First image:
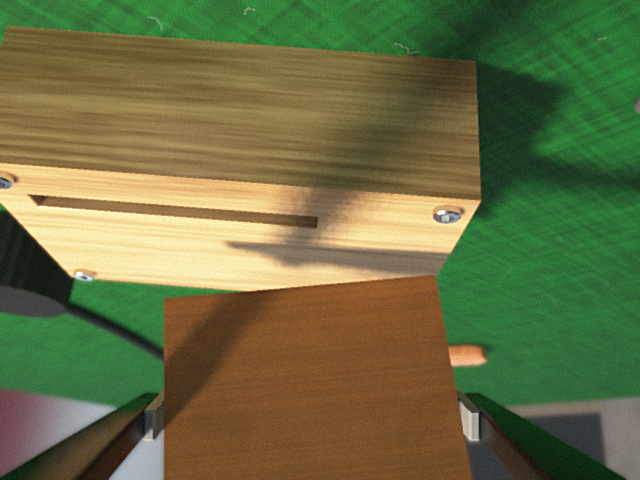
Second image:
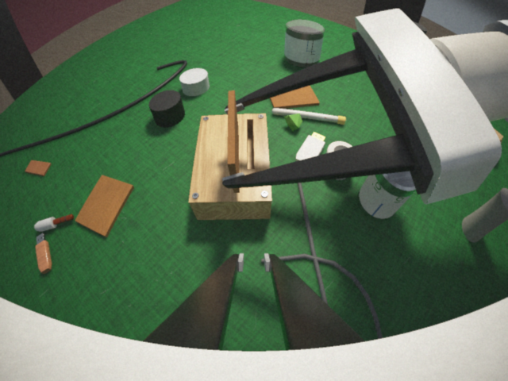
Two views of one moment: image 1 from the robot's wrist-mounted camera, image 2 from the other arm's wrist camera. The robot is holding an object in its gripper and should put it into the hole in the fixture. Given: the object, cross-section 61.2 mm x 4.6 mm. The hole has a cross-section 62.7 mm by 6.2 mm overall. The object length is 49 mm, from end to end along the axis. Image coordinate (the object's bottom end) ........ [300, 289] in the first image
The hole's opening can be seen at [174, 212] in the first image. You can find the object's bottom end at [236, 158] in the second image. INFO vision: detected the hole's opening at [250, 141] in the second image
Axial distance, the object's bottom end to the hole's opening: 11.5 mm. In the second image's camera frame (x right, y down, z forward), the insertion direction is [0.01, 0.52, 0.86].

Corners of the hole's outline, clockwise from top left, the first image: [27, 194], [317, 217], [316, 229], [38, 207]
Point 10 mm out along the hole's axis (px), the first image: [167, 254]
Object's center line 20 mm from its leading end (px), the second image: [234, 146]
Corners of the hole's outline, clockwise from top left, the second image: [247, 119], [253, 119], [254, 168], [247, 169]
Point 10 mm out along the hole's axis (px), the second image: [250, 134]
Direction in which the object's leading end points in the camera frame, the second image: [0.01, 0.37, 0.93]
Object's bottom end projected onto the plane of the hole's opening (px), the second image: [237, 166]
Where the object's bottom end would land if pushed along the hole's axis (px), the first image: [304, 243]
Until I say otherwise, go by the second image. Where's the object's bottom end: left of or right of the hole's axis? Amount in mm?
13.3 mm left
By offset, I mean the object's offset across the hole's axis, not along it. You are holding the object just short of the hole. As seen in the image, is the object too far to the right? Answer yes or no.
No
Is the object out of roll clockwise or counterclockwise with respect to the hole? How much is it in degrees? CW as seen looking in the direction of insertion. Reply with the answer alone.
1° counterclockwise
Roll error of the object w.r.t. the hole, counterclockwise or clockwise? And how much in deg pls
1° counterclockwise
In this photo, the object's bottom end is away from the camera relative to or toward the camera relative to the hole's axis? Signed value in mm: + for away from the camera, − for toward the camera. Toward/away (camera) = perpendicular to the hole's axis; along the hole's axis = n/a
-28.0
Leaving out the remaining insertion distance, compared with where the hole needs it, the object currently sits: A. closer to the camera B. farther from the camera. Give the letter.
A
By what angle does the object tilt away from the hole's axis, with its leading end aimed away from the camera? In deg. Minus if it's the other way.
+10
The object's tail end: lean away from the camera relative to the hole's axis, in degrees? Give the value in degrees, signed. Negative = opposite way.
-10
